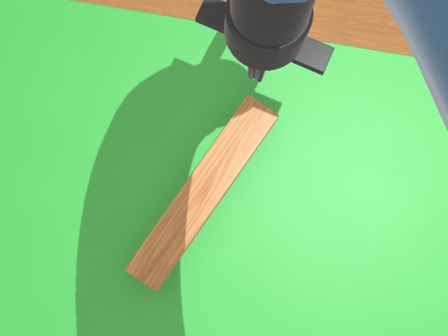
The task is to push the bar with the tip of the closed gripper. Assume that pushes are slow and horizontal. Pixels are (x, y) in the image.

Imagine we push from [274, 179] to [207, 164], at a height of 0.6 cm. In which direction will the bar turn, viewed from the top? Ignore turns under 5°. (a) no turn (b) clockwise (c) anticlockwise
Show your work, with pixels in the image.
In the image, it goes mostly left.
The center of mass is at [203, 192].
The push's line passes above the center of mass.
Pushing left, above the center of mass, turns it counterclockwise.
Answer: c
